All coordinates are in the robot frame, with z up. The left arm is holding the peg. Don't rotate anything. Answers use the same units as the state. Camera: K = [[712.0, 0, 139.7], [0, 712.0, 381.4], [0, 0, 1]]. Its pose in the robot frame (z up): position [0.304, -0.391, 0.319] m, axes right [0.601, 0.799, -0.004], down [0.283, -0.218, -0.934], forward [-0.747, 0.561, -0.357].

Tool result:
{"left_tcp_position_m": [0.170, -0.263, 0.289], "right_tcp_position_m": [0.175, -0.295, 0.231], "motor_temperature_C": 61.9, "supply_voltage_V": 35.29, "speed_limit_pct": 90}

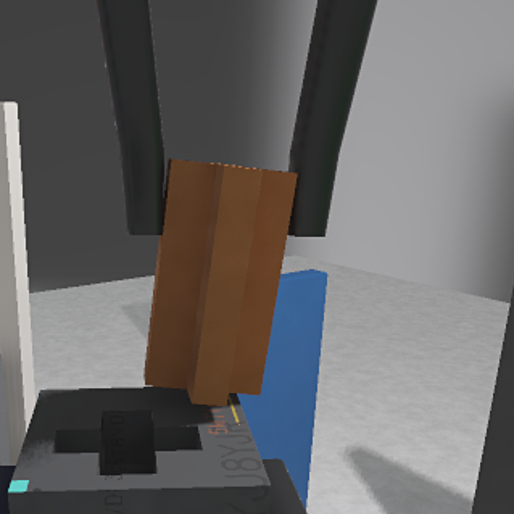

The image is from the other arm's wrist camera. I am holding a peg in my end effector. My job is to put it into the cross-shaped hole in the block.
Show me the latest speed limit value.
90%

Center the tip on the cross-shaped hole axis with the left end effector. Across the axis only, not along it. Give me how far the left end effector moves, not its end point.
[0.008, -0.031, 0.000]

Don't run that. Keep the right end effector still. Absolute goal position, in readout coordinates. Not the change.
[0.175, -0.295, 0.231]
